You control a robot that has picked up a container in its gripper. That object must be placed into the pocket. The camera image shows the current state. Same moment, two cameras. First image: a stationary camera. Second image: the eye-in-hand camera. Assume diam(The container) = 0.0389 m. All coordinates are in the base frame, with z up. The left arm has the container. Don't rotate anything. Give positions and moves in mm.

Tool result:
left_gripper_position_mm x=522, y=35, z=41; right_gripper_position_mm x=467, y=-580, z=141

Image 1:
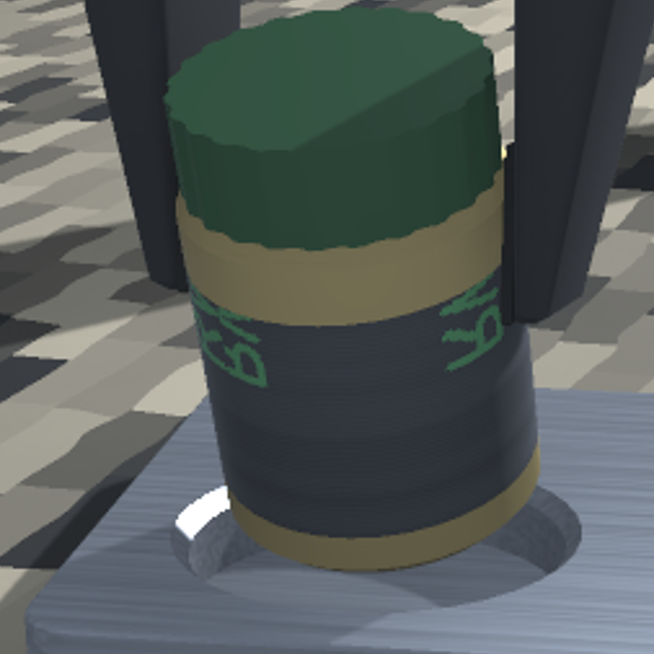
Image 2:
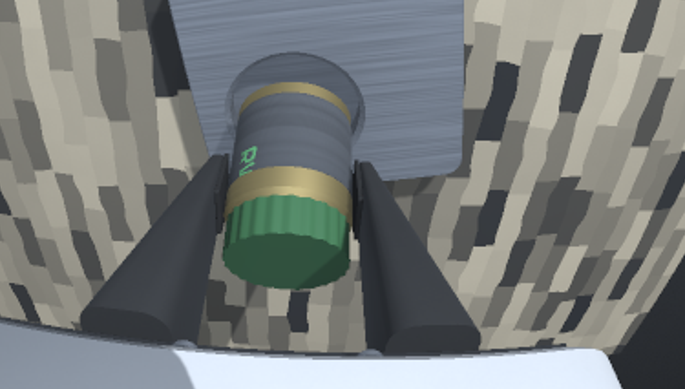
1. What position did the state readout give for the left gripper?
x=522, y=35, z=41

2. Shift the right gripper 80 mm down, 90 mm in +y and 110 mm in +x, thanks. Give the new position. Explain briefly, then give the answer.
Now at x=467, y=-580, z=141
Move by x=110, y=90, z=-80
x: 467 + 110 = 577
y: -580 + 90 = -490
z: 141 - 80 = 61
=> x=577, y=-490, z=61

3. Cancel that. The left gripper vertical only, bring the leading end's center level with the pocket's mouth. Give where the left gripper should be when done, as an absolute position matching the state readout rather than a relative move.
x=522, y=35, z=36
